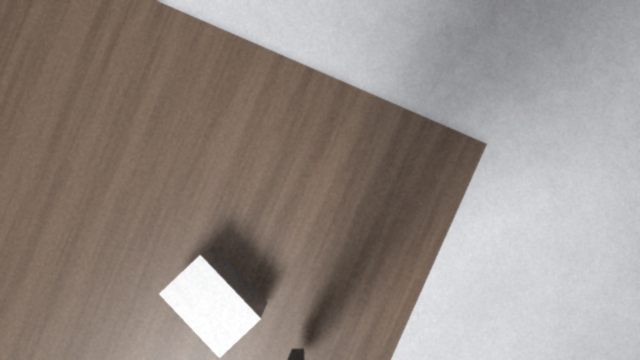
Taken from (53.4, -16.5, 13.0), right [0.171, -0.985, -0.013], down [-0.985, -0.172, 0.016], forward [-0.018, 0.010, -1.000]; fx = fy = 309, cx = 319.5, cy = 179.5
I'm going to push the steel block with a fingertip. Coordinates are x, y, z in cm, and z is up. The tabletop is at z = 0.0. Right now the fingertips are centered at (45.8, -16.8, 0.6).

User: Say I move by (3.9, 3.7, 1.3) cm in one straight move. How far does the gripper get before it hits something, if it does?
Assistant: About 2.1 cm
